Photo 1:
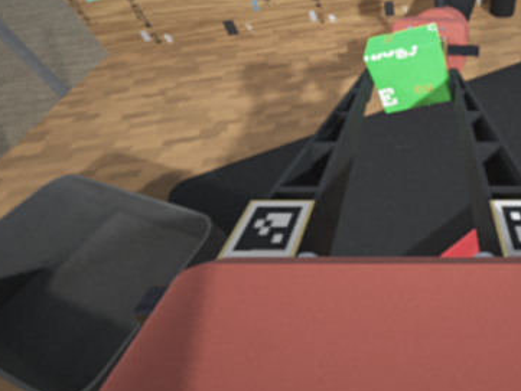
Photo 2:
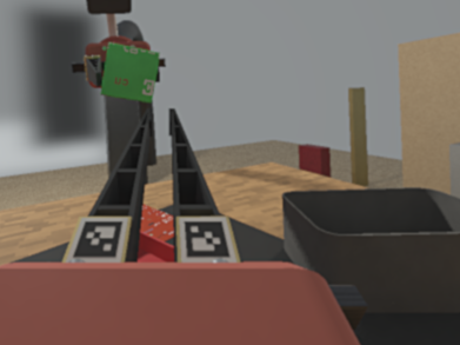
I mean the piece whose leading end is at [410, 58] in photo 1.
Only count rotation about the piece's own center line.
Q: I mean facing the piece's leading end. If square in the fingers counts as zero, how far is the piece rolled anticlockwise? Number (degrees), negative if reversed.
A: -14.0
